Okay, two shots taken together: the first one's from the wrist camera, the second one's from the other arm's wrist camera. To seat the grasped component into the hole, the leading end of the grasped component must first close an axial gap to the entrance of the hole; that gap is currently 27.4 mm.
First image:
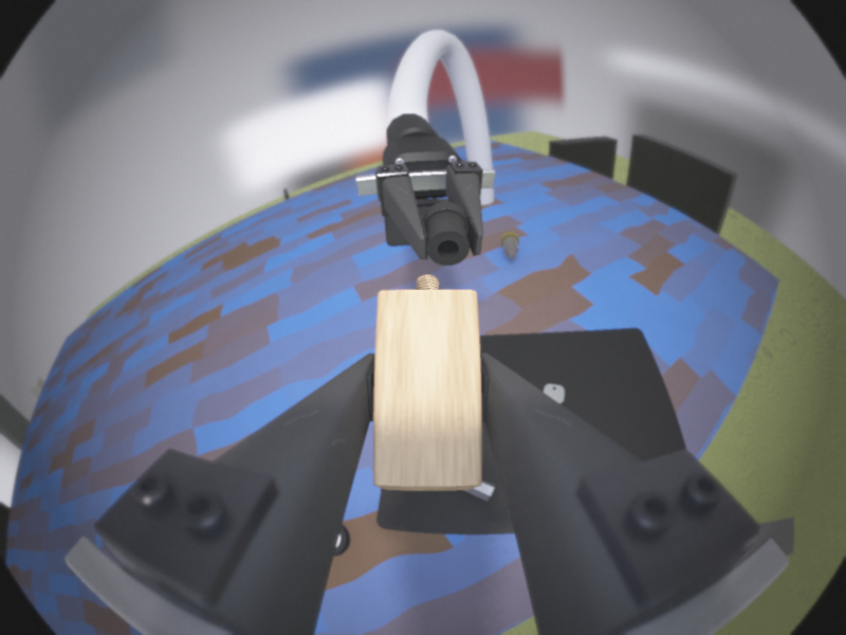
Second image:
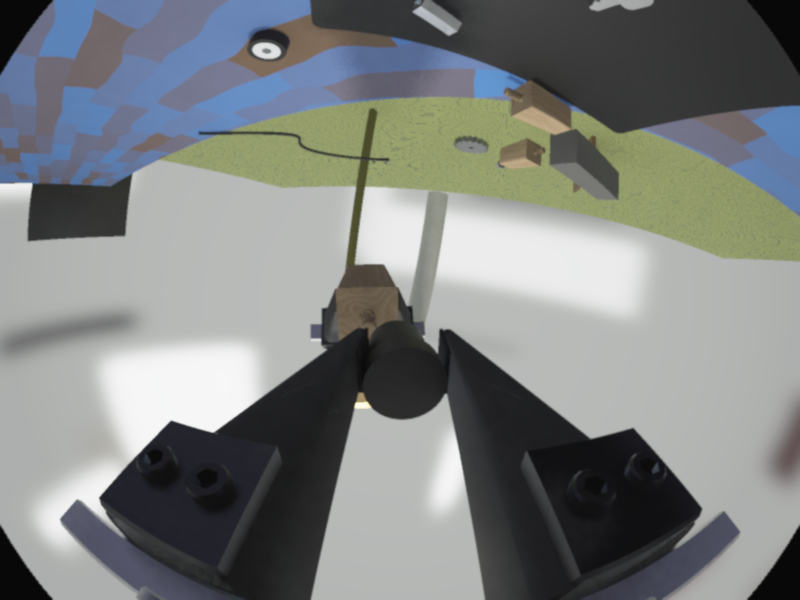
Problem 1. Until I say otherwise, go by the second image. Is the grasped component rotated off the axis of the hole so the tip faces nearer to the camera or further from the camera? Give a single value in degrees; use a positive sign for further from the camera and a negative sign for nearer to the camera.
6.5
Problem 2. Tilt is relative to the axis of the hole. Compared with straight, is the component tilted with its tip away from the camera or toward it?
It's tilted with its tip away from the camera.
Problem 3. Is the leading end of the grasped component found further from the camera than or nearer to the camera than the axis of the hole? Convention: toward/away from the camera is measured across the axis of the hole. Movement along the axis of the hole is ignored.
Further
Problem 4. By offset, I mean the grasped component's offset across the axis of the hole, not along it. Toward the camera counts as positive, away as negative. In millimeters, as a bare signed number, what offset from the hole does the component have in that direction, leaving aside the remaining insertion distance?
-4.5
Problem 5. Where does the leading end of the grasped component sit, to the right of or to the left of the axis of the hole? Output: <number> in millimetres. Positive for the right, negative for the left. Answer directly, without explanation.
-9.6
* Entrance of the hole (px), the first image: [448, 249]
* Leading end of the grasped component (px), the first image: [427, 282]
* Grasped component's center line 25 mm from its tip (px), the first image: [427, 345]
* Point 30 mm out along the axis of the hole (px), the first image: [453, 298]
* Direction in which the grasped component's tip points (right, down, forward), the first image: [0.01, -0.82, 0.58]
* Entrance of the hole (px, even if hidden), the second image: [396, 346]
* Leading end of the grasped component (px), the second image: [367, 331]
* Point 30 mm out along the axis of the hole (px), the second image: [389, 317]
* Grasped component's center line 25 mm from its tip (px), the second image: [367, 308]
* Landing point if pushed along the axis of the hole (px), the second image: [368, 362]
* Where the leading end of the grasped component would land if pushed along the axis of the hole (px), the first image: [426, 238]
